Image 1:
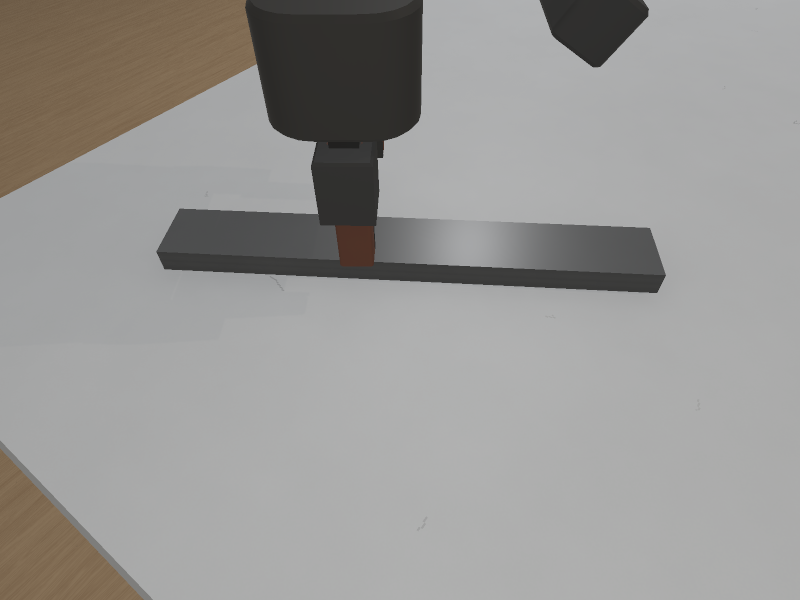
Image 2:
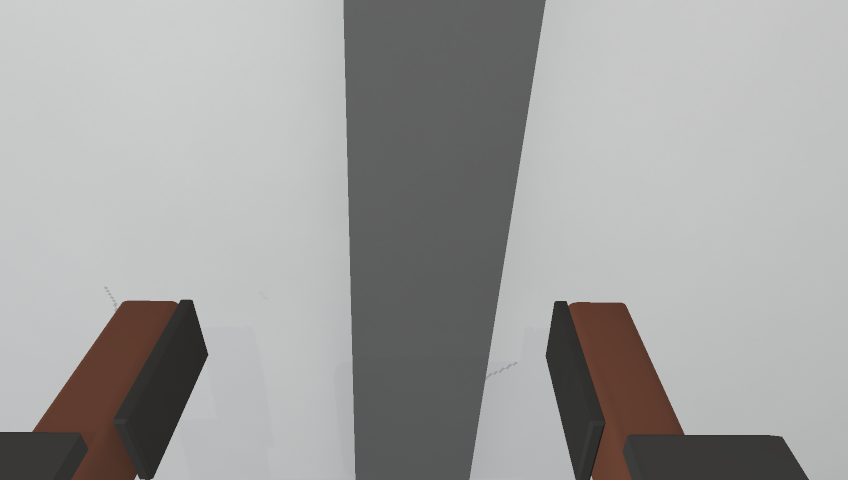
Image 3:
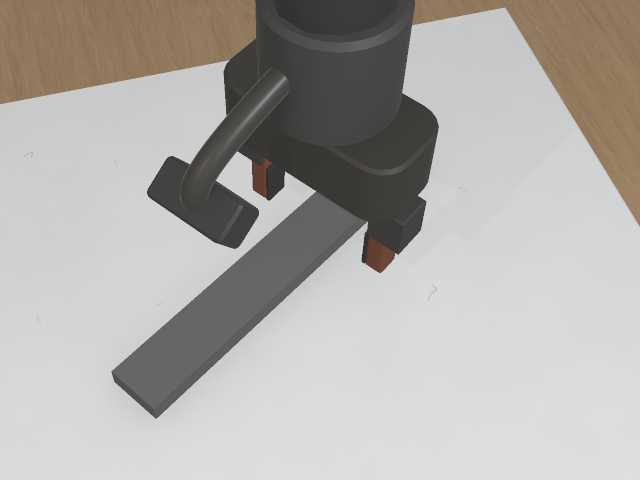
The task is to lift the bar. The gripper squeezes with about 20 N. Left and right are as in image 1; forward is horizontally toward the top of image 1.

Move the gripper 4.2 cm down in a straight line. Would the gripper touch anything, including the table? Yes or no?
Yes
